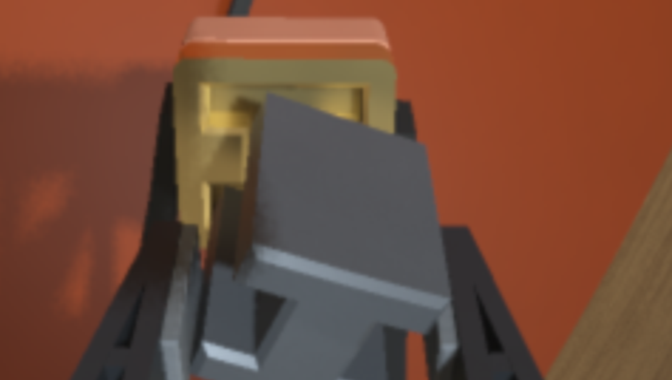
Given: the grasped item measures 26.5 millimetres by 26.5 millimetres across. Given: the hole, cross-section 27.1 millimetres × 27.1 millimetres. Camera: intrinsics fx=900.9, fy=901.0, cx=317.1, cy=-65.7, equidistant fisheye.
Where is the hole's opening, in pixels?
(284, 159)
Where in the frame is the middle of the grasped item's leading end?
(315, 177)
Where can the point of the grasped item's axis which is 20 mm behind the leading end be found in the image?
(315, 260)
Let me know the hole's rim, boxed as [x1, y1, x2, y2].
[205, 88, 363, 225]
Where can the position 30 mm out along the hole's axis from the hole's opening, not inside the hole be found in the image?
(281, 252)
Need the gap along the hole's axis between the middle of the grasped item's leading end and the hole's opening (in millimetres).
12.8
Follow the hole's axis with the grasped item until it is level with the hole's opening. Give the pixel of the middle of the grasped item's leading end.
(314, 143)
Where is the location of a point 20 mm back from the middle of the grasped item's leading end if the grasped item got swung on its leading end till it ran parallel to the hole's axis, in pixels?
(318, 243)
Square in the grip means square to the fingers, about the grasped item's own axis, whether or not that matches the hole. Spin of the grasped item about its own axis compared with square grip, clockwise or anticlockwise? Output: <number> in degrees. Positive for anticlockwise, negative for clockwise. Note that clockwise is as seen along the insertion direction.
-21
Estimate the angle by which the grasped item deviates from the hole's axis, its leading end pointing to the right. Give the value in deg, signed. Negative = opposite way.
1
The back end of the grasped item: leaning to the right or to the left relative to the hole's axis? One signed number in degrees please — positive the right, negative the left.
-1
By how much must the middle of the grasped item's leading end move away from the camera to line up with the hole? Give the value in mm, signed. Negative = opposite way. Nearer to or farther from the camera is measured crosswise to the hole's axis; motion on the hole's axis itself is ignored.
3.2
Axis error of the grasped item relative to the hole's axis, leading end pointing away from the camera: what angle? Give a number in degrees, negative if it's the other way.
-9
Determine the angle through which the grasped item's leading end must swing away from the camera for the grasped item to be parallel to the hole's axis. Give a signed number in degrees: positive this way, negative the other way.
9
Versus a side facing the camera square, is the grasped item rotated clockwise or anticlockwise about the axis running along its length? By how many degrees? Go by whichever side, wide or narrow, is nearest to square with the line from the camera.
21° clockwise
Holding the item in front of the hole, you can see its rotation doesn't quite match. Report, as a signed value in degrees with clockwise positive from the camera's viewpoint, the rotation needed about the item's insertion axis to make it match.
-21 degrees
